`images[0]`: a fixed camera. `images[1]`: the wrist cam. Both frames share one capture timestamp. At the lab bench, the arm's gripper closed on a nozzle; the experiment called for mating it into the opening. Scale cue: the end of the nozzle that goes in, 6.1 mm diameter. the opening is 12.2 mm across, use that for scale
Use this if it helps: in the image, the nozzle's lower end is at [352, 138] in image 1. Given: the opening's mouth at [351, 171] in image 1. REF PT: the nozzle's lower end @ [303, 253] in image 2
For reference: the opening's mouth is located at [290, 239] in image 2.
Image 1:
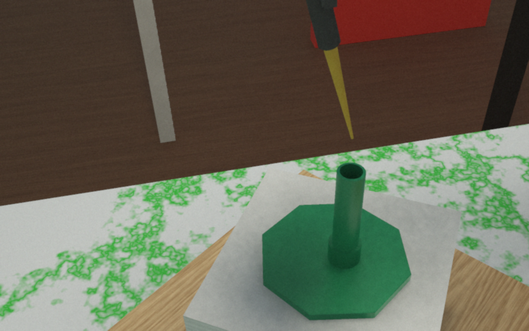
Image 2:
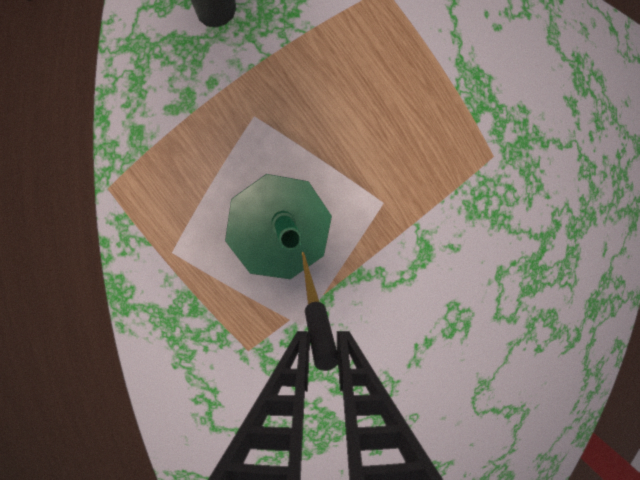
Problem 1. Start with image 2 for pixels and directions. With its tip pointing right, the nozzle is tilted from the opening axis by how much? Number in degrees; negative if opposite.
1.4
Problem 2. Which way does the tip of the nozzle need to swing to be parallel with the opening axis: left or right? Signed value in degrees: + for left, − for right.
1.4
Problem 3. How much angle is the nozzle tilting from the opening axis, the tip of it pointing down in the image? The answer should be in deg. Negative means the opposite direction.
-14.5
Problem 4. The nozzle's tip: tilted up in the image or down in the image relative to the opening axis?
Up
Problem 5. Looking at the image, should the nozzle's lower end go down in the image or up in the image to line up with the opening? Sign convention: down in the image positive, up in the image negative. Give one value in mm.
-3.0
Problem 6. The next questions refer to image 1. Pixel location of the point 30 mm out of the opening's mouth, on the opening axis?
[355, 124]
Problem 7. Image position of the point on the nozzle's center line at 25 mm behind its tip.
[342, 97]
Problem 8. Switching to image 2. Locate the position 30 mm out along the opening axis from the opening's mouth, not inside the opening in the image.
[295, 250]
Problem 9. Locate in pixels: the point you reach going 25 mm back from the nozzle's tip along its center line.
[307, 276]
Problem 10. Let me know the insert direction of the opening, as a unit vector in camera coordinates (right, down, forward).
[-0.17, -0.21, 0.96]
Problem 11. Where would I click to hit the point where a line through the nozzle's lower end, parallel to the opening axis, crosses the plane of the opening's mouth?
[297, 243]
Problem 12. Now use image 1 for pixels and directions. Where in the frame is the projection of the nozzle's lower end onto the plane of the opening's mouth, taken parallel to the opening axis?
[348, 178]
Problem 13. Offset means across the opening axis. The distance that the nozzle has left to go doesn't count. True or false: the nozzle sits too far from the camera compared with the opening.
False
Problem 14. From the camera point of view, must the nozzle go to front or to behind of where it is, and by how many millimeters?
To behind, 5.7 mm
